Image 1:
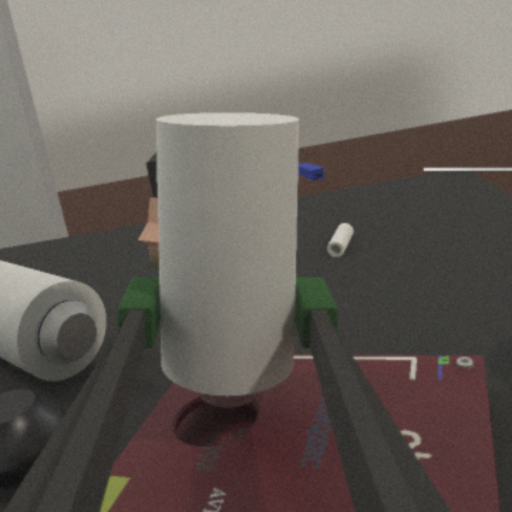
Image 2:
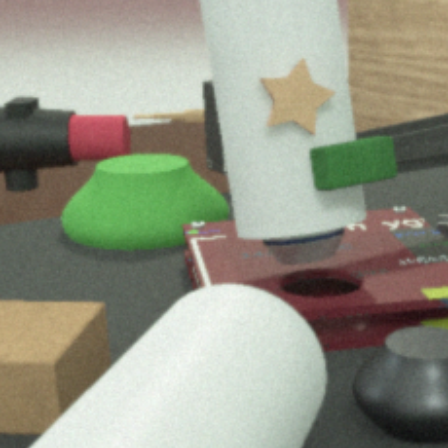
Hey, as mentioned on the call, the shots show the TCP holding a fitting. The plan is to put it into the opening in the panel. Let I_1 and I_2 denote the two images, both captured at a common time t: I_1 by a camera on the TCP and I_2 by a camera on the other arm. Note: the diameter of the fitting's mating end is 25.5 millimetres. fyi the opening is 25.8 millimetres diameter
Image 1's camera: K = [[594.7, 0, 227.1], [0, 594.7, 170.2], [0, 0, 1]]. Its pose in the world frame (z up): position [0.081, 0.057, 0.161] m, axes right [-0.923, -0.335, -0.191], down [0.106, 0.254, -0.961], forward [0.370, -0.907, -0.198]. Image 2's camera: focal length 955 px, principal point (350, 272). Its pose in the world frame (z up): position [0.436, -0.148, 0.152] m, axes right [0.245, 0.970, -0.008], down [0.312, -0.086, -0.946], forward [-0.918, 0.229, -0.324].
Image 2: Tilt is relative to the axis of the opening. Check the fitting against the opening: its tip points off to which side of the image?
Right

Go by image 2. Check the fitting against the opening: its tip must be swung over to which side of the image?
Left

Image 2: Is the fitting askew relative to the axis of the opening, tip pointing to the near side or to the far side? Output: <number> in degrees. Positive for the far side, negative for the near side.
-9

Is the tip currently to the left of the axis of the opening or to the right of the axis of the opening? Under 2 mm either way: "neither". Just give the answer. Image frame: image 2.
left

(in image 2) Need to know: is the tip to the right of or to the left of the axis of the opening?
left

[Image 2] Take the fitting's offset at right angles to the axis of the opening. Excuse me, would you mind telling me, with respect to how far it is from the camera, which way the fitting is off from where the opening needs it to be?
Too far from the camera

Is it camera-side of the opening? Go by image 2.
No.
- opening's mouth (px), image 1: (215, 416)
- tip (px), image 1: (227, 391)
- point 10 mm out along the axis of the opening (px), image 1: (209, 387)
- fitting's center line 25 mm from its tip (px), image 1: (227, 314)
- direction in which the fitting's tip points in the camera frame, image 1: [0.00, 0.98, 0.17]
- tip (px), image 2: (307, 258)
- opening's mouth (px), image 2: (320, 282)
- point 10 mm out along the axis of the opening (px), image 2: (320, 251)
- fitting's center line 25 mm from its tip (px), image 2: (295, 179)
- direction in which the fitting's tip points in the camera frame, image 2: [0.14, 0.97, 0.18]
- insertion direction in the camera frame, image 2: [0.01, 0.95, 0.32]
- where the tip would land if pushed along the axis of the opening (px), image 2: (307, 278)
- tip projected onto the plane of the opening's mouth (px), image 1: (231, 410)

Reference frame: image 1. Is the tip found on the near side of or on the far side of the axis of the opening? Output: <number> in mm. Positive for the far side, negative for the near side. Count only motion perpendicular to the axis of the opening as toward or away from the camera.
+1.0

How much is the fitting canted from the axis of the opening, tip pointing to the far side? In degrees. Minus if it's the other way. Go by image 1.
0
